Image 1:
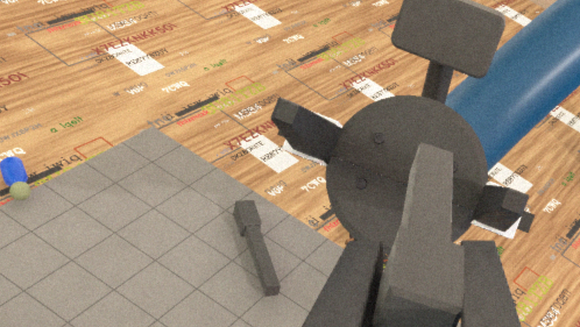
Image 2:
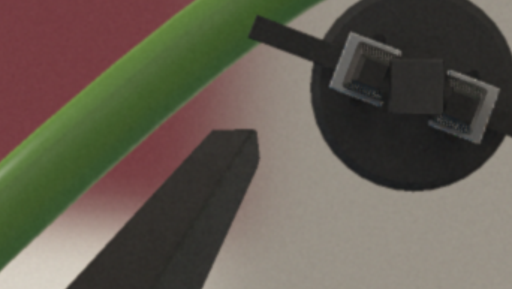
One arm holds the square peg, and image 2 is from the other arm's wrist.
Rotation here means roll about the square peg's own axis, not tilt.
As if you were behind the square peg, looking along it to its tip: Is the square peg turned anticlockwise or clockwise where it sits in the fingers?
Clockwise
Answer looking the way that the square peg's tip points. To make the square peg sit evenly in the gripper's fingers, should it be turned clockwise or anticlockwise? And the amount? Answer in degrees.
Anticlockwise, 20°
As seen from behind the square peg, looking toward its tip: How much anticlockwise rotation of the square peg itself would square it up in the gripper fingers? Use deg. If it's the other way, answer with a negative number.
20
